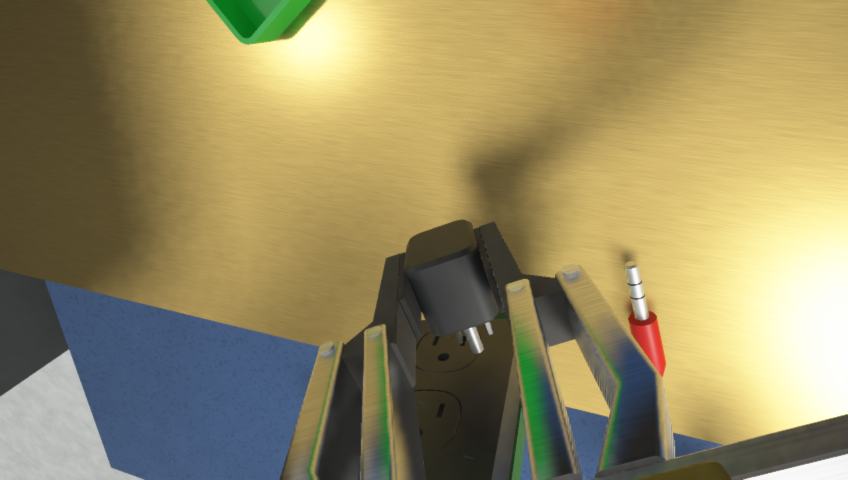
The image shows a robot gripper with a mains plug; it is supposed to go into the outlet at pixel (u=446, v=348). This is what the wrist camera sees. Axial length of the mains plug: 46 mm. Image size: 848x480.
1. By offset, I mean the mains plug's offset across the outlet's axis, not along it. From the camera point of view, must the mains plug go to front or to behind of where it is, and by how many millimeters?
To behind, 11 mm
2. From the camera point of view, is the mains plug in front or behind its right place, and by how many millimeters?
In front, 11 mm
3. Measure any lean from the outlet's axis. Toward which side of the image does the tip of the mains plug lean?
Right
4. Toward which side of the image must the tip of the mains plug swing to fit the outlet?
Left
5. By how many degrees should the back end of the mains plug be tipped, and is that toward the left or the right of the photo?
8°, toward the right.
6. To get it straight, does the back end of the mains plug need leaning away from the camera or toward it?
Toward the camera
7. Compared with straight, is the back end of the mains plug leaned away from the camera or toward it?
Away from the camera
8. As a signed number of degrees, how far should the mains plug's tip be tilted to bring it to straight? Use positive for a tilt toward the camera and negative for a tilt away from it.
-3°
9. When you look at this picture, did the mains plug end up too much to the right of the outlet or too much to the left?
right
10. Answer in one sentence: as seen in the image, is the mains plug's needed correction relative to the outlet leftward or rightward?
Its needed correction is leftward.
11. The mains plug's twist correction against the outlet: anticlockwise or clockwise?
The twist correction is clockwise.
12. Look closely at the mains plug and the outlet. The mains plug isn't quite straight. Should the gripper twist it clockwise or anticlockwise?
clockwise
